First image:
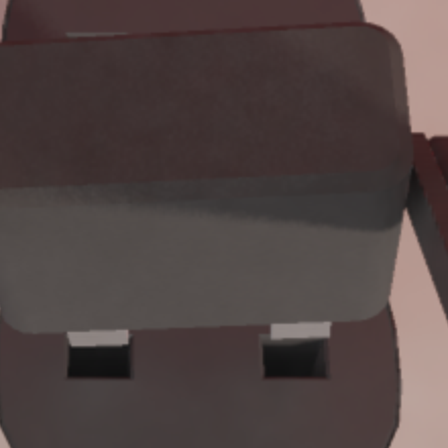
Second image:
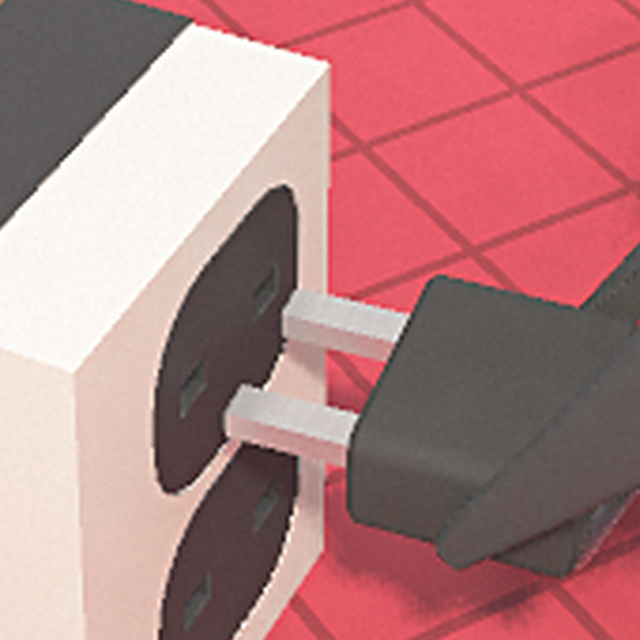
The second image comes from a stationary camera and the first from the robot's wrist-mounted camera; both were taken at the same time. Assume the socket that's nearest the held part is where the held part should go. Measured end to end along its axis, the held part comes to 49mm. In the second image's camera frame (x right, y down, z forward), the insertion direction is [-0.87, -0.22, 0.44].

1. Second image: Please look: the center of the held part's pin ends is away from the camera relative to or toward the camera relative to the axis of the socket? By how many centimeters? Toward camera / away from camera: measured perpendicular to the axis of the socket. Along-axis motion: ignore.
Away, 0.1 cm

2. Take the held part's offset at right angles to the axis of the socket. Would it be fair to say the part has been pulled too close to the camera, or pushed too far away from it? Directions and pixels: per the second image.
pushed

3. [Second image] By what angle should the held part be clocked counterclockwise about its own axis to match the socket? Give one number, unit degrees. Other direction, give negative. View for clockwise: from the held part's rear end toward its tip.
0

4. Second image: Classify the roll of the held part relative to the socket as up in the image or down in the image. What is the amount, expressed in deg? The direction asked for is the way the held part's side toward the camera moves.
0 degrees

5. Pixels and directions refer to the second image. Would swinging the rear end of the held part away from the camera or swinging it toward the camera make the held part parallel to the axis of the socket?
Toward

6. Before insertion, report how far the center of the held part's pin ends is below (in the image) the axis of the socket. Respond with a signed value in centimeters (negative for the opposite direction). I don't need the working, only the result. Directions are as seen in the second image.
0.1
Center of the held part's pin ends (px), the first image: [199, 326]
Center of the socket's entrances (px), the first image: [196, 356]
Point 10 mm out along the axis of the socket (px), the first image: [202, 323]
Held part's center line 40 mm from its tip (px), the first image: [181, 159]
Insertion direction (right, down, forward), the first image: [0.00, 0.45, 0.89]
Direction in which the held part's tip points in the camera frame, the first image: [0.10, 0.45, 0.89]
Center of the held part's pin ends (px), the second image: [259, 358]
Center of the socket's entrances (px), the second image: [230, 338]
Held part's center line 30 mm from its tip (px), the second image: [467, 412]
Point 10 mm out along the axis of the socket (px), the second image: [295, 360]
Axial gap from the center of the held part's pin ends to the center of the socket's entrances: 0.4 cm
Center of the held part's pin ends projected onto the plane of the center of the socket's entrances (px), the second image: [230, 349]
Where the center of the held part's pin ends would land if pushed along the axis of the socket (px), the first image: [196, 341]
